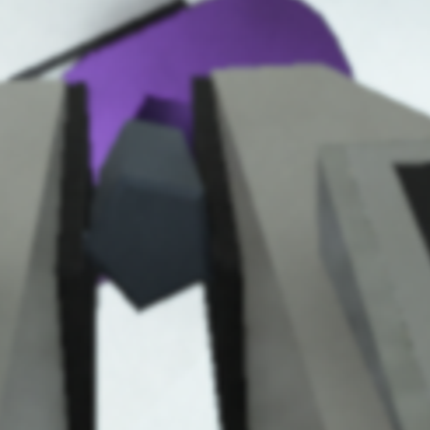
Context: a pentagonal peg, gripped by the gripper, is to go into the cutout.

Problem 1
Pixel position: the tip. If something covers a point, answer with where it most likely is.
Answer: [145, 162]

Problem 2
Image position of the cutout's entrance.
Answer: [165, 134]

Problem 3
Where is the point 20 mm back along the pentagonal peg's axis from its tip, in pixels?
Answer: [148, 197]

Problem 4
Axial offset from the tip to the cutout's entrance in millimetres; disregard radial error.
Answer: Unclear when looking along the axis: roughly 19 to 33 mm. A side view would help.

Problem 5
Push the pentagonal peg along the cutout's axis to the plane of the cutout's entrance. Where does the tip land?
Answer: [143, 135]

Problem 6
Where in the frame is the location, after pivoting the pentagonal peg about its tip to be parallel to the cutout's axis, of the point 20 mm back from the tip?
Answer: [148, 197]

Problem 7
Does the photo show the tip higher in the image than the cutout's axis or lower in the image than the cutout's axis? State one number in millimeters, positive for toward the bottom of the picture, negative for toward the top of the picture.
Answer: 0.0

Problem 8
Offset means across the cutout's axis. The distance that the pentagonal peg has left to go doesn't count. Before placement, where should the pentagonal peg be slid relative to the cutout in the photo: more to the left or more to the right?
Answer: It should be slid more to the right.

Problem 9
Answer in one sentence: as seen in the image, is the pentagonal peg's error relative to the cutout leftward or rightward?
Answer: Its error is leftward.

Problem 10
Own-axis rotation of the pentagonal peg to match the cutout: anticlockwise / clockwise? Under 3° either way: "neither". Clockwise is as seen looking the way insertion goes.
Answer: neither

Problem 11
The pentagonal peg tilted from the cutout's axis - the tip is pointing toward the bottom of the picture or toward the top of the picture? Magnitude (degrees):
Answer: 0°
